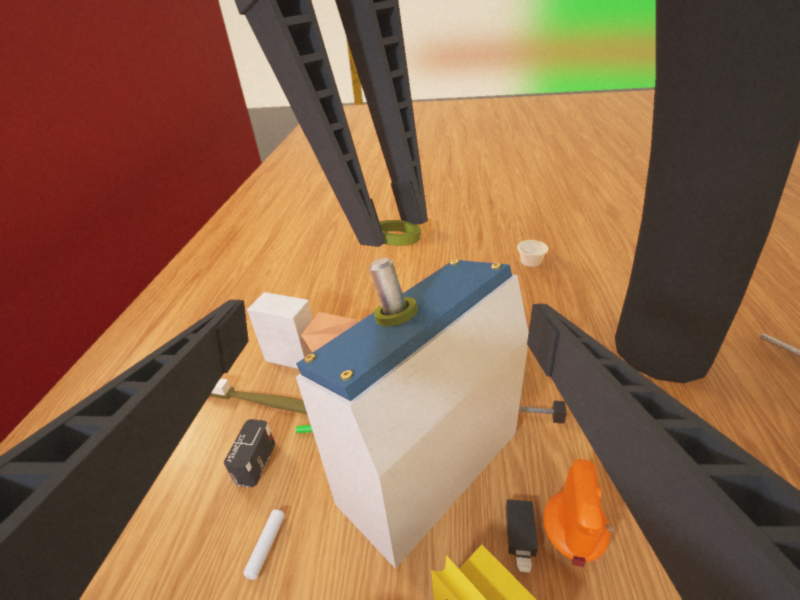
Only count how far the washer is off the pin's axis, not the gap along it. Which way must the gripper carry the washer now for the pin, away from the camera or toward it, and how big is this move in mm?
Away from the camera, 4.3 mm.
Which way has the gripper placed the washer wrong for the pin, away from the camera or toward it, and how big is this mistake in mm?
Toward the camera, 4.3 mm.
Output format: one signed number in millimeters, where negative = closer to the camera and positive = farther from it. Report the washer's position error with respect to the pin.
-4.3
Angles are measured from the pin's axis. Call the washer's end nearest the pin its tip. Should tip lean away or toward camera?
toward
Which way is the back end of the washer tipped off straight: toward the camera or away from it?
The back end is tipped toward the camera.
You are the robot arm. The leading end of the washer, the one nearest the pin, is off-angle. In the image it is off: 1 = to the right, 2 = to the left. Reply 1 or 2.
2
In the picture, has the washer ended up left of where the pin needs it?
No
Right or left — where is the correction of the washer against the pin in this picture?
Left
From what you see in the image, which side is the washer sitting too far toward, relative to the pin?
The right
